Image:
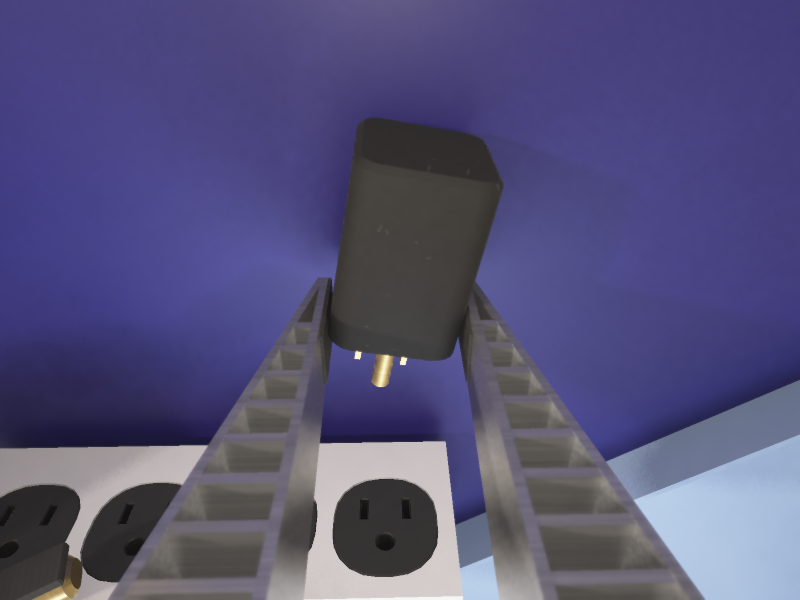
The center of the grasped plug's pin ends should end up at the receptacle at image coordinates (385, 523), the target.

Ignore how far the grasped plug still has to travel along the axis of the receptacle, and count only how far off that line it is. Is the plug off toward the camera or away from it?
away

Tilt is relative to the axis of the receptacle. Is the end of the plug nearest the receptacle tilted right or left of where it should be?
left

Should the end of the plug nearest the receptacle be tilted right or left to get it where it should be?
right
